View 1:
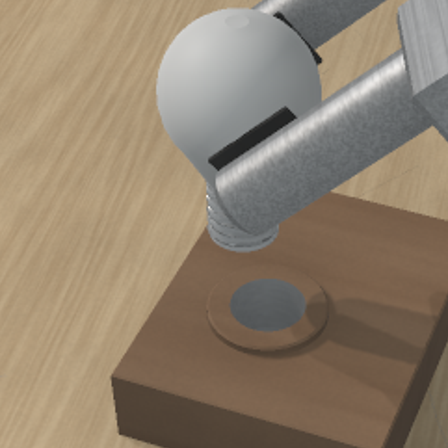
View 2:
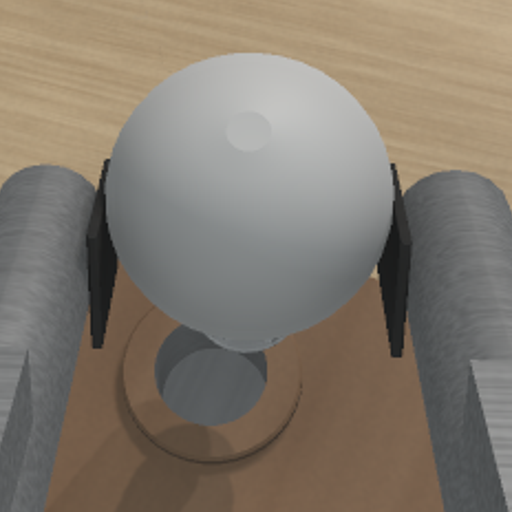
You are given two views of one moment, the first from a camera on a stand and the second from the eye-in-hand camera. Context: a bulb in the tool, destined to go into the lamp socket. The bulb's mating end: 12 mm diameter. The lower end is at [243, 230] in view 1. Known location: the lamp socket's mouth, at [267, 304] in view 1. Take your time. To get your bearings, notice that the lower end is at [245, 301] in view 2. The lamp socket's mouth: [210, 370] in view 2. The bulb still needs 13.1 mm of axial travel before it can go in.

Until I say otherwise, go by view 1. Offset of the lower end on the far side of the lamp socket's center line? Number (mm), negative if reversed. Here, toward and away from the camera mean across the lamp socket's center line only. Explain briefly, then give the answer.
View 1: lower end at [243, 230], lamp socket at [267, 304]
View 2: lower end at [245, 301], lamp socket at [210, 370]
Let g be the gap along the axis, d the offset away from view 1's camera, and s the offset to the right in view 1
s ≈ -3.7 mm
In view 1 it looks 12.2 mm out along the axis: 0.72 g + 0.7 d + 0.01 s = 12.2
In view 2 it looks 4.8 mm across the axis (right is positive): 0.98 d - 0.18 s = 4.8
Solving: g = 12.9 mm, d = 4.2 mm
Answer: 4.2

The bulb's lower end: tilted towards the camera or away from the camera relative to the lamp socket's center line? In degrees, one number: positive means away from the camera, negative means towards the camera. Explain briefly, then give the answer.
If it were straight, the bulb would be seen about 49° from end-on
It's seen about 50° from end-on
Its top leans 50 - 49 = 1° away from the camera, so its lower end points towards the camera
Answer: -1
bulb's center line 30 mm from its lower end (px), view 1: [238, 75]
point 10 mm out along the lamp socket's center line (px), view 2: [206, 342]
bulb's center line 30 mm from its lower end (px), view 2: [248, 180]
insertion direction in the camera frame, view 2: [0.11, 0.41, 0.90]
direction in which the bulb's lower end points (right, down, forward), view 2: [0.09, 0.41, 0.91]
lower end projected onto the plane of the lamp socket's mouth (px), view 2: [248, 339]
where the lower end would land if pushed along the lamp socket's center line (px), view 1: [245, 288]

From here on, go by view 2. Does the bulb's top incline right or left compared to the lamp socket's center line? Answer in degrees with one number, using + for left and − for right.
-1

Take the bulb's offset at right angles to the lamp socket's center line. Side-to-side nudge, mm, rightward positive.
-4.6 mm

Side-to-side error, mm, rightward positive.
4.6 mm
